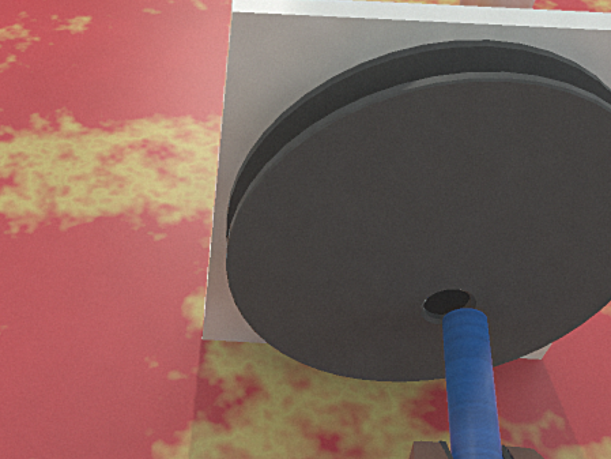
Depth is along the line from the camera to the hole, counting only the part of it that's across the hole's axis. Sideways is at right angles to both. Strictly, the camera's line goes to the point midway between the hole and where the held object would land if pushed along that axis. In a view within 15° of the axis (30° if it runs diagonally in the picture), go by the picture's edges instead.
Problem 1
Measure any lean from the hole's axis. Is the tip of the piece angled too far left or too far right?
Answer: Too far right

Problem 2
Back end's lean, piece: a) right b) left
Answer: b

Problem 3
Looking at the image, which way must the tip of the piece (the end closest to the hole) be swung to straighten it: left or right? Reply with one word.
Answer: left

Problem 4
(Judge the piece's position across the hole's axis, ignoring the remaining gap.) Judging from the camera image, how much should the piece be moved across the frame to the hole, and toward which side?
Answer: 2.5 mm toward the left

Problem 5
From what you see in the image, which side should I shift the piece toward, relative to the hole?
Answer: The left

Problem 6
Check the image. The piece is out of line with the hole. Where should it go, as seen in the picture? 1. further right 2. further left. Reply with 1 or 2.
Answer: 2
